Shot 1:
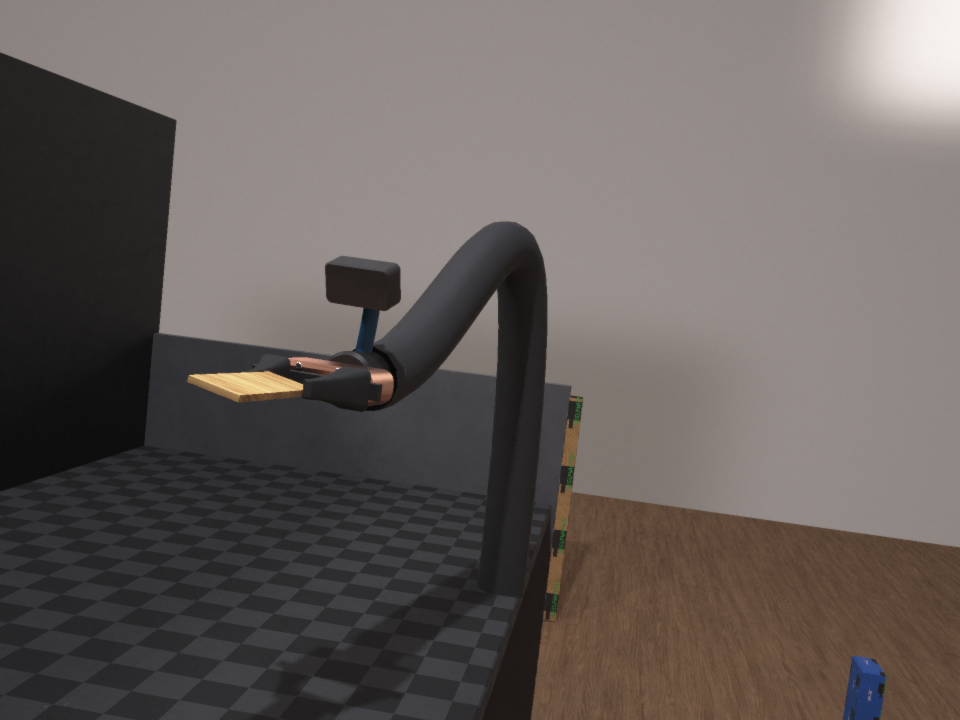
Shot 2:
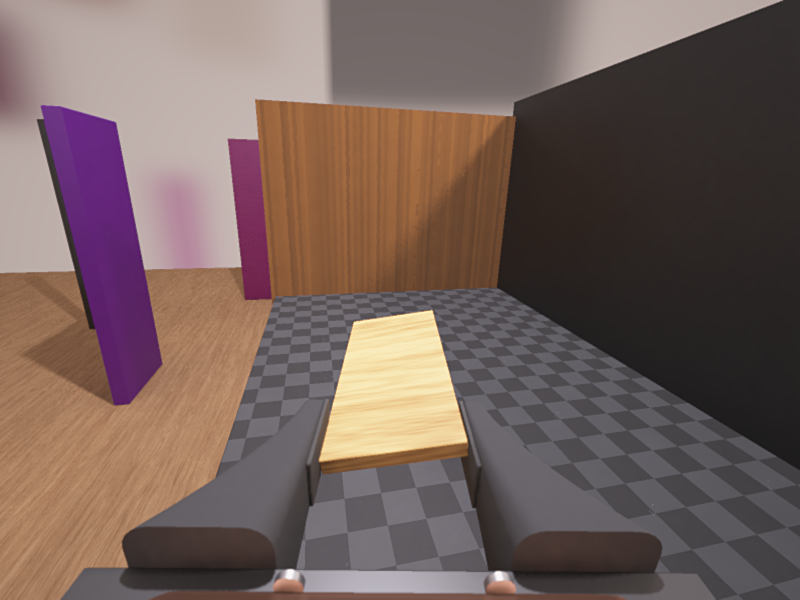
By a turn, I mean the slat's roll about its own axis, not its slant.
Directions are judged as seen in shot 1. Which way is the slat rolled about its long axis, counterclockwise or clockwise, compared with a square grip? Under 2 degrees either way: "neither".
clockwise

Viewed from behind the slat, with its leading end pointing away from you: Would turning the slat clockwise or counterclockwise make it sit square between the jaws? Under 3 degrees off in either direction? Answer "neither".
clockwise

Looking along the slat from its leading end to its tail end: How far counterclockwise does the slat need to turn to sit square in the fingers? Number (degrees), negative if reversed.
10

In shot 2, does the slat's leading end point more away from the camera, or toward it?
away
